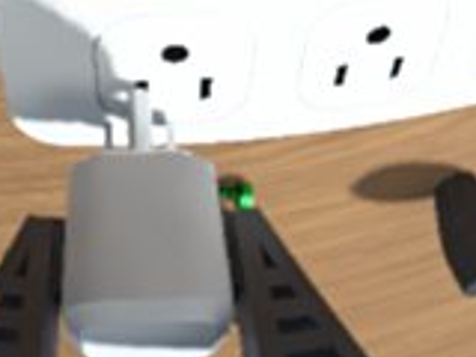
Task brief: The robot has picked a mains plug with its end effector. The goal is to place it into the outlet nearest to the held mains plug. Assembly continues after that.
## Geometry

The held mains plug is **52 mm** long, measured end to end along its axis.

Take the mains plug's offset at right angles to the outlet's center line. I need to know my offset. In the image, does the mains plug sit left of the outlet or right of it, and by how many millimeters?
Left of it, 7.6 mm
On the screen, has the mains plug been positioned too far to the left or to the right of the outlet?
It has been positioned too far to the left.
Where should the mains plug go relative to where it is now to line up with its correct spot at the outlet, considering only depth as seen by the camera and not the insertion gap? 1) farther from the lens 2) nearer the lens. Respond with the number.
2
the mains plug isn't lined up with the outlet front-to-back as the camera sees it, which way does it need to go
forward, toward the camera
